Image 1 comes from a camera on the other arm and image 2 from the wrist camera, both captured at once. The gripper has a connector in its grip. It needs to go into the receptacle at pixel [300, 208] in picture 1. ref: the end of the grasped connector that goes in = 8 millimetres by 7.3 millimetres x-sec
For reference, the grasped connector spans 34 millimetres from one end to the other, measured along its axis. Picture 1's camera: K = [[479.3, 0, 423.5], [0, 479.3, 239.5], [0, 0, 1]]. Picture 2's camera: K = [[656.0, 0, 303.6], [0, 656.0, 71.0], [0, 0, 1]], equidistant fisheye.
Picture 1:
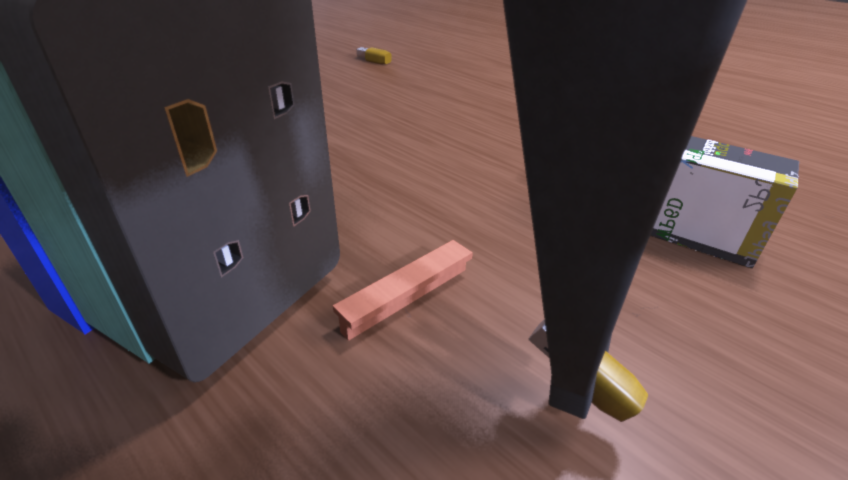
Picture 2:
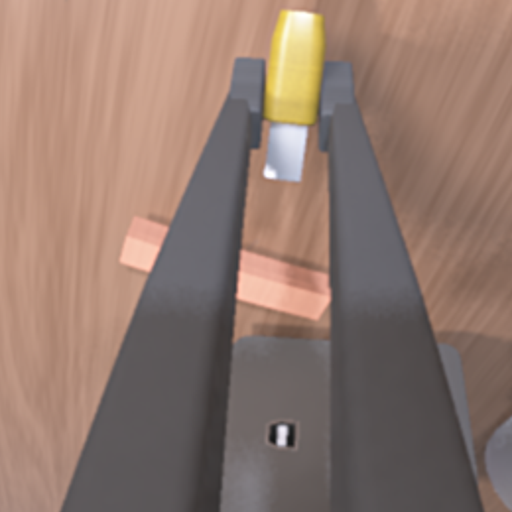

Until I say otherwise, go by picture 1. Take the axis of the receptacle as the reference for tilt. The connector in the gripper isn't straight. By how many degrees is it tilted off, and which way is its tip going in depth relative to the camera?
15°, tip toward the camera

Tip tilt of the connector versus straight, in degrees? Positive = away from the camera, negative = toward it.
-15°

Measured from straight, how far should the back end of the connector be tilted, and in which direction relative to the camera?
15°, toward the camera

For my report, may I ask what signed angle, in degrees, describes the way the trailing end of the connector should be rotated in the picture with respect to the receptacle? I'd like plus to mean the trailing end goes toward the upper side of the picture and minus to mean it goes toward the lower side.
+20°

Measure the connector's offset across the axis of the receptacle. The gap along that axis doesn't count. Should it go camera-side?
Yes.

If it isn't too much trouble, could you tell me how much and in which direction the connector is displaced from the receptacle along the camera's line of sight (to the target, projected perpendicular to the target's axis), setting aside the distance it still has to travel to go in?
10.7 mm away from the camera

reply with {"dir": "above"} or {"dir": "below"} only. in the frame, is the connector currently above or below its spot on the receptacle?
{"dir": "below"}
